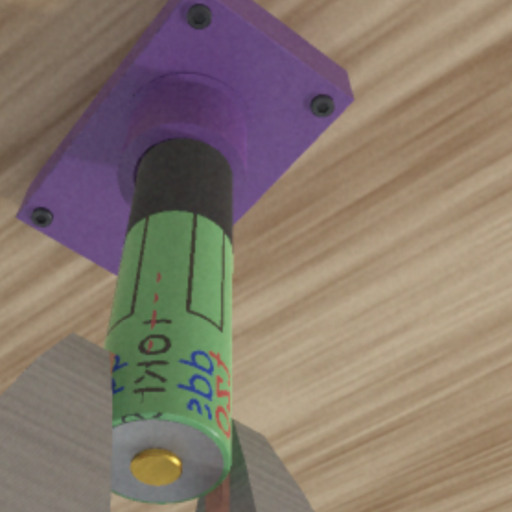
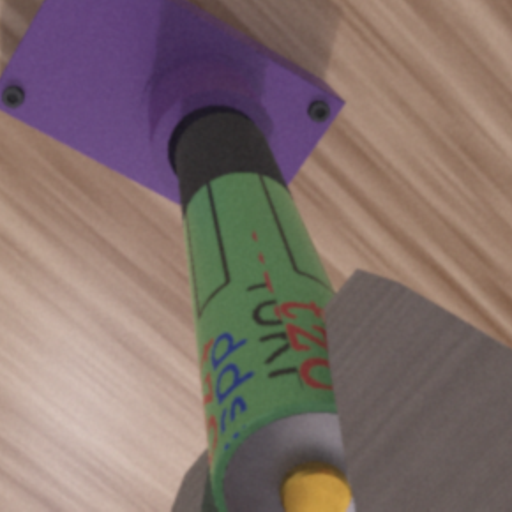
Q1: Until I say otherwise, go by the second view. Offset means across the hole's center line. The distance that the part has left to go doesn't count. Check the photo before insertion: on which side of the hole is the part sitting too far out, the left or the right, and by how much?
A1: The right, 1 mm

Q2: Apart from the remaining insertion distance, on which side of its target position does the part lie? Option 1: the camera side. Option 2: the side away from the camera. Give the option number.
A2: 2

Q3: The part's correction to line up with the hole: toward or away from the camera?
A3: Toward

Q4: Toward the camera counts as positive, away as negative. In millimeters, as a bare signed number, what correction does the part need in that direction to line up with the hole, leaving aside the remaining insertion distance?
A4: 1

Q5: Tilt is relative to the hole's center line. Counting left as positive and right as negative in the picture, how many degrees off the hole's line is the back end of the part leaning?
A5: 2°

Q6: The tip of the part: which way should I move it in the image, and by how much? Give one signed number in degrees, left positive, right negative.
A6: 2°

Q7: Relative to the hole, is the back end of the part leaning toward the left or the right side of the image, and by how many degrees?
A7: Toward the left side, 2 degrees
